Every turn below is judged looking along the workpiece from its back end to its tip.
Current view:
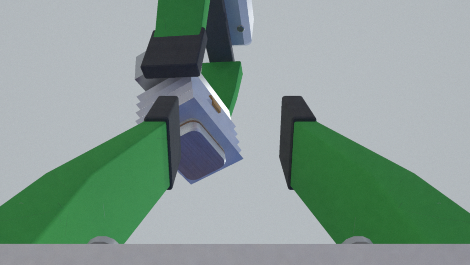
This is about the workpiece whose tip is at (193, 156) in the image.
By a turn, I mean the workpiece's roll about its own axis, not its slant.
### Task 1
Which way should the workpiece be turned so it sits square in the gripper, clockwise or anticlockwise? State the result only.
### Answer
anticlockwise
